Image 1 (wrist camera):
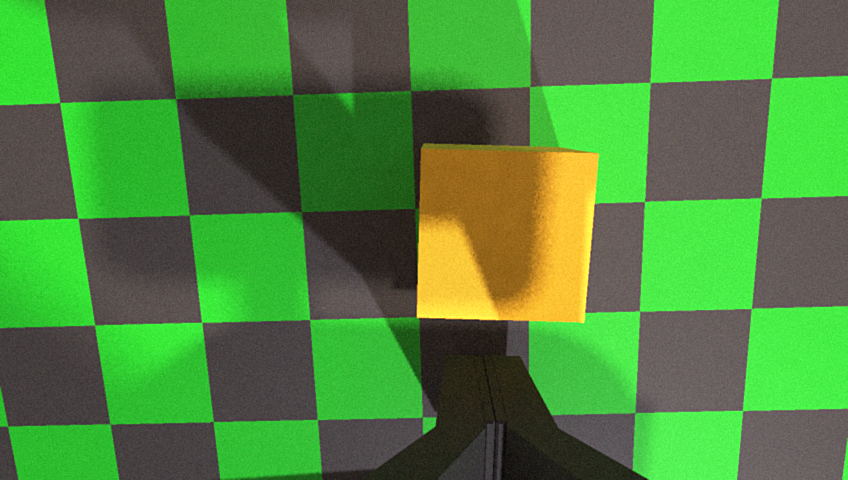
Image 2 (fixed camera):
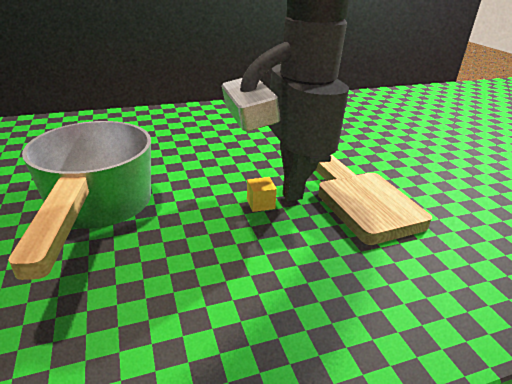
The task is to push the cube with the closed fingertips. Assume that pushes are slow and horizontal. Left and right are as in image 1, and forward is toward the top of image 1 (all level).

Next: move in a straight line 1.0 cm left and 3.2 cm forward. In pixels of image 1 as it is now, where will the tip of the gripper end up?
(431, 236)

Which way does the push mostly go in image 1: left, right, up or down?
up

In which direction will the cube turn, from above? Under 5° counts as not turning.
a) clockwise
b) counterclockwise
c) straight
a

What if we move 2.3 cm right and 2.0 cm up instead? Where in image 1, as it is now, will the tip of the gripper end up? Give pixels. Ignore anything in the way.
(636, 460)
